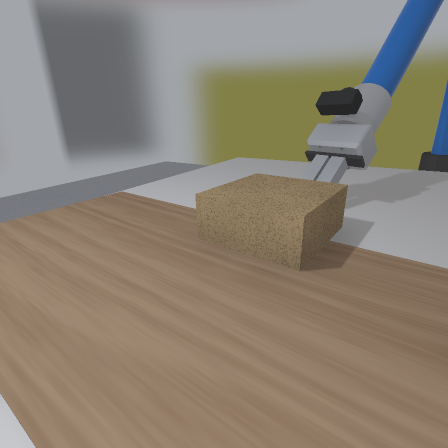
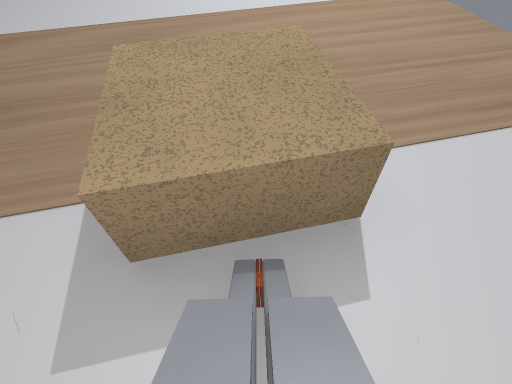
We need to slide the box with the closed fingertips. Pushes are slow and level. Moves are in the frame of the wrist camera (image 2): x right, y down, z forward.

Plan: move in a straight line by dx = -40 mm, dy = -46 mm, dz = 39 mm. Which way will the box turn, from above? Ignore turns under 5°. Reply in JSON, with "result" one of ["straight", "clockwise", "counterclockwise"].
{"result": "clockwise"}
